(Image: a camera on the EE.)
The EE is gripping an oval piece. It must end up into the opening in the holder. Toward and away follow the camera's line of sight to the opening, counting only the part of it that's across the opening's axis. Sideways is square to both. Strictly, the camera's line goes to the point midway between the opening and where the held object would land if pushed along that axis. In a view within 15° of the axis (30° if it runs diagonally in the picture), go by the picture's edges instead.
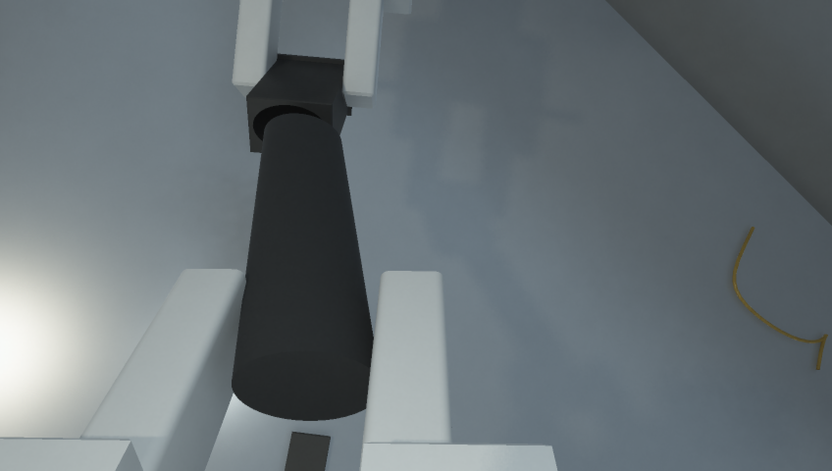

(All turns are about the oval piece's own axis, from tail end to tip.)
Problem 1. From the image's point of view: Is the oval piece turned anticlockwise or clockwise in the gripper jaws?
clockwise
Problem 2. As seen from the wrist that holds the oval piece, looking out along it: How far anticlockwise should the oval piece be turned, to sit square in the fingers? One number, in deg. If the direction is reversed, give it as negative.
18
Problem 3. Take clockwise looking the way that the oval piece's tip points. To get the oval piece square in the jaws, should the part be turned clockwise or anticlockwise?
anticlockwise
